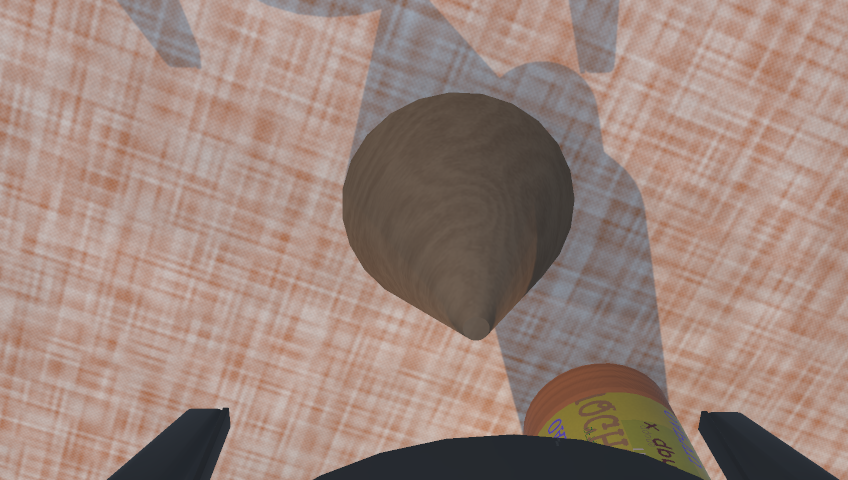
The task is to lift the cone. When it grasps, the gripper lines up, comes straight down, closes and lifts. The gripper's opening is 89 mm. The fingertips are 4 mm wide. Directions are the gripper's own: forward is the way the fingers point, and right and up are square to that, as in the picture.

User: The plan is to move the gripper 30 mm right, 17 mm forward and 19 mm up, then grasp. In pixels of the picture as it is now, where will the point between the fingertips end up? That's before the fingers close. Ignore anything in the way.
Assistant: (614, 290)

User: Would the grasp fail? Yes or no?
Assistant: No
